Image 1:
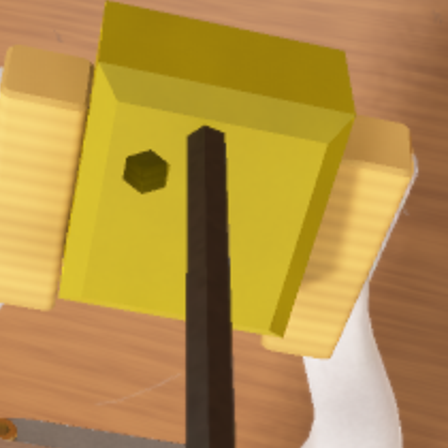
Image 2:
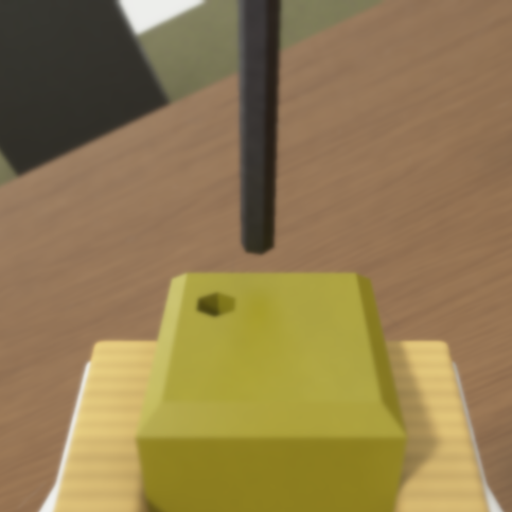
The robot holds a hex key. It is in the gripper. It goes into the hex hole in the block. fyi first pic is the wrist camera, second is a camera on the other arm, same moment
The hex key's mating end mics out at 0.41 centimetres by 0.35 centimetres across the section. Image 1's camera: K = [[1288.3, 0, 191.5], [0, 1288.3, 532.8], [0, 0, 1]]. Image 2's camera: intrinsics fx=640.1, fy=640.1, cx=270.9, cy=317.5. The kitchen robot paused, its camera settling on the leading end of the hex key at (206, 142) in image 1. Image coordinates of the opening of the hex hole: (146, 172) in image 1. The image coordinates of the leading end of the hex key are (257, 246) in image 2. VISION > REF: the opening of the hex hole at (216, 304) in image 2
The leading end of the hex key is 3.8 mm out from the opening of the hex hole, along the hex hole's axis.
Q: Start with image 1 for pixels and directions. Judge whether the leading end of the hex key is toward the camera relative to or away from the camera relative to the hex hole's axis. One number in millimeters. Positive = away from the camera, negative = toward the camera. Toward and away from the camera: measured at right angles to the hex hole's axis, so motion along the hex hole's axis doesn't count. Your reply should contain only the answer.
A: -5.4
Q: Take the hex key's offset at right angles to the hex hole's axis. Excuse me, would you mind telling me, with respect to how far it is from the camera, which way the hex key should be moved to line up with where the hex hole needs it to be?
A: Farther from the camera
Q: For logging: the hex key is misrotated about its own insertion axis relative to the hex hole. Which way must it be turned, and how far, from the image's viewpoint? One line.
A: clockwise 18 degrees
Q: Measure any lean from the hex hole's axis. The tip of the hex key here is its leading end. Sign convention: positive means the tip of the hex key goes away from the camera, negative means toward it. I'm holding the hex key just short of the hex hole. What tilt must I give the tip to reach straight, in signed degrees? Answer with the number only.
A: 4
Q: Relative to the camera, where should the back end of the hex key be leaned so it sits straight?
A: Toward the camera
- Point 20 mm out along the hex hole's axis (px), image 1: (139, 291)
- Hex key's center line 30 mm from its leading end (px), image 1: (209, 362)
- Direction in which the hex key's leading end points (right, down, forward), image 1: [0.00, -0.76, 0.65]
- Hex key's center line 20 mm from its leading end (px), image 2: (258, 74)
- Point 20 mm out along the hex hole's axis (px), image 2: (205, 130)
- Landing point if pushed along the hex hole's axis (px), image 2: (257, 274)
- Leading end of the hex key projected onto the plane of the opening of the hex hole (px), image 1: (206, 122)
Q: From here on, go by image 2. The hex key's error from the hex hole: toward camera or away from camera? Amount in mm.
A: Away from camera, 6.0 mm.
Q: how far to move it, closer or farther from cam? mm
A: closer, 6.0 mm
